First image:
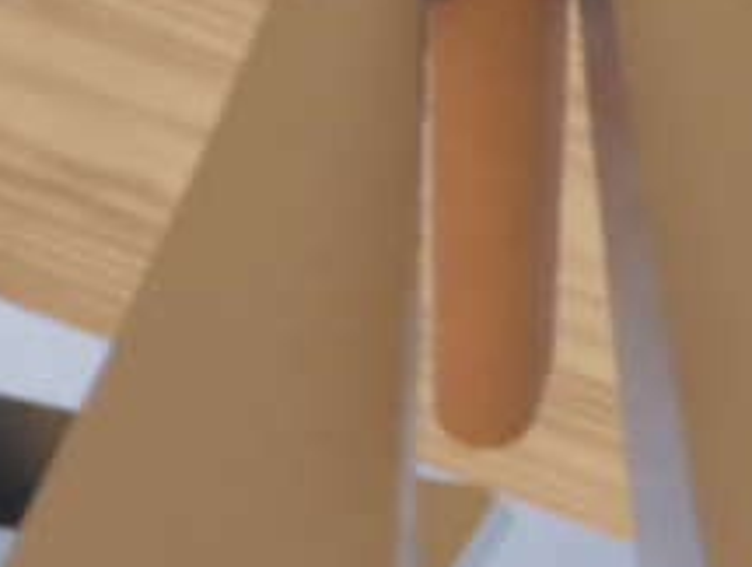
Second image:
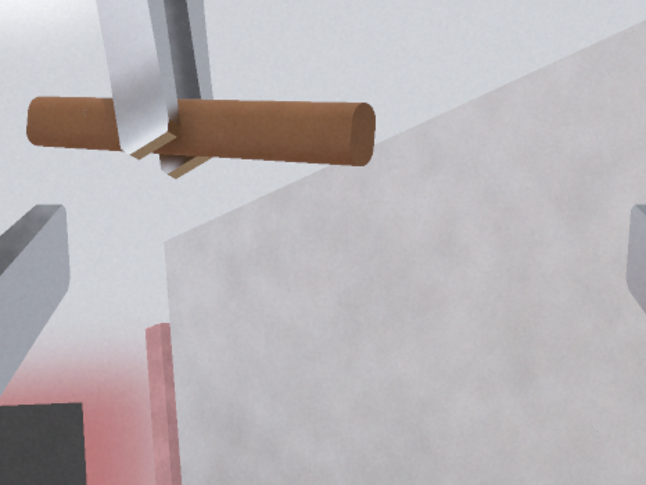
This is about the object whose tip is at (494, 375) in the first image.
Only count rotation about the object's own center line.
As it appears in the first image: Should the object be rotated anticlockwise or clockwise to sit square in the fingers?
anticlockwise
